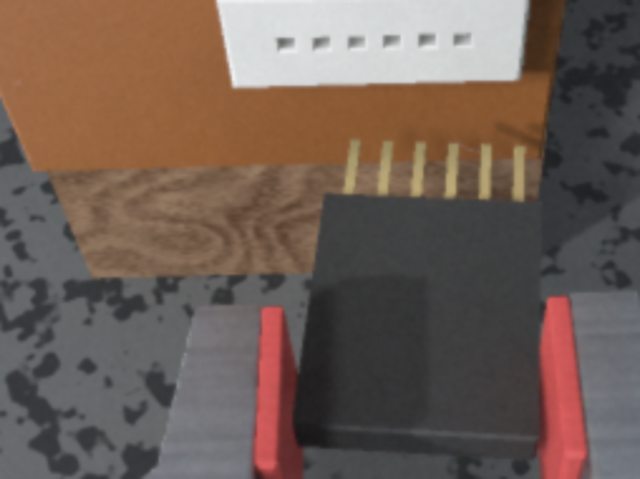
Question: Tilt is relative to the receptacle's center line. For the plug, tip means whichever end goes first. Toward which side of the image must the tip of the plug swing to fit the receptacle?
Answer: Left

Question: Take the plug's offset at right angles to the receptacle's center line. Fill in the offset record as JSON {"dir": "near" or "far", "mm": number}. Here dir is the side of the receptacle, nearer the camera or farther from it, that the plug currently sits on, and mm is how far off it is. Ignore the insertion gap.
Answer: {"dir": "far", "mm": 12.6}

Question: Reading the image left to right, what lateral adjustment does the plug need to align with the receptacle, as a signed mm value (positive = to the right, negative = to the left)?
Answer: -6.0 mm

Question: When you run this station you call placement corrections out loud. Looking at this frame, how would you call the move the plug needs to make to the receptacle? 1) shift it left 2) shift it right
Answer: 1

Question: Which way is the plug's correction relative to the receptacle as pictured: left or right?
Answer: Left
